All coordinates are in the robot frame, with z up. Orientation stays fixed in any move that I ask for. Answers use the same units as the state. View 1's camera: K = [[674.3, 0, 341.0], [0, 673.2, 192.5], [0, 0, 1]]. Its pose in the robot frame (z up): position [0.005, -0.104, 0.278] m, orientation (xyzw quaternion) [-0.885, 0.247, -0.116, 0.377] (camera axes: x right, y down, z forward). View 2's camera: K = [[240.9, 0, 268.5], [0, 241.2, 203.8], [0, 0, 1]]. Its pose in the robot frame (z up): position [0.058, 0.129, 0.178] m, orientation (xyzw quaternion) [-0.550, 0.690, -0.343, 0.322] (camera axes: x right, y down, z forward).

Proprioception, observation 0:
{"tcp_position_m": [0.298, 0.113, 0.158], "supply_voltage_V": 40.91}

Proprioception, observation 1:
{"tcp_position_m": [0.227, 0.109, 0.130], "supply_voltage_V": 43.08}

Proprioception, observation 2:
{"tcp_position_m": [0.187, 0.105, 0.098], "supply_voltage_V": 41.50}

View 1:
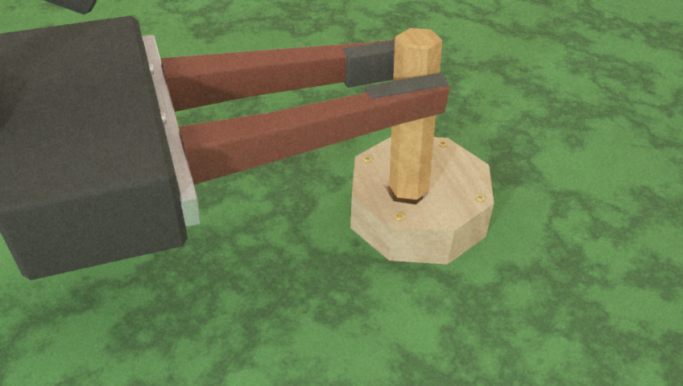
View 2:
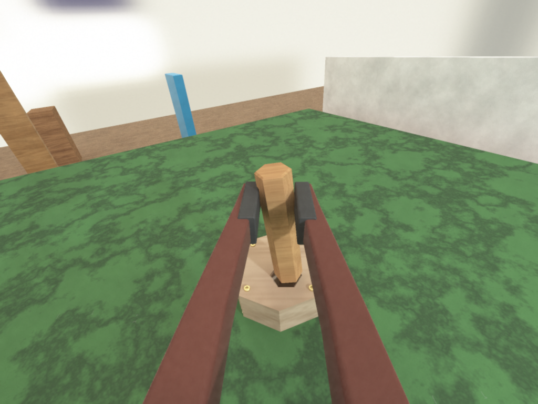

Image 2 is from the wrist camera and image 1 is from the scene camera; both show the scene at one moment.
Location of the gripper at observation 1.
[0.227, 0.109, 0.130]
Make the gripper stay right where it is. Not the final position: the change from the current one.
[0.000, 0.000, 0.000]
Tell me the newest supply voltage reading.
41.50 V
